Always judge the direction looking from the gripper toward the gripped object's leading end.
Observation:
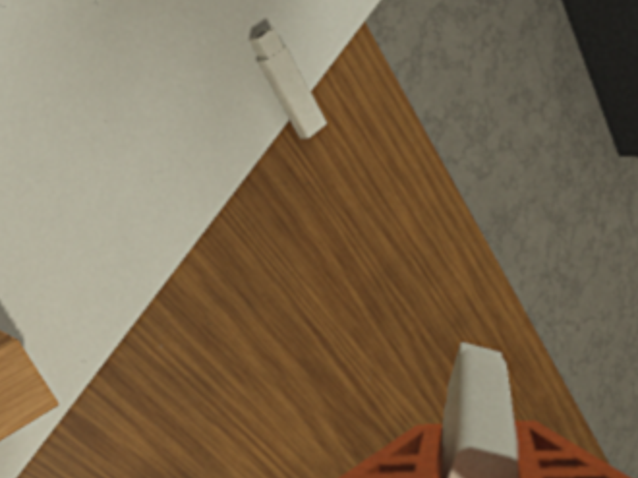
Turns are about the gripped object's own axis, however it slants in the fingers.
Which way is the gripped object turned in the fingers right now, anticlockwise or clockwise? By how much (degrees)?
18 degrees clockwise
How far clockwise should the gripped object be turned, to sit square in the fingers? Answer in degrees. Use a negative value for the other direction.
-18
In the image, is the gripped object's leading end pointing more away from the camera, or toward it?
Away
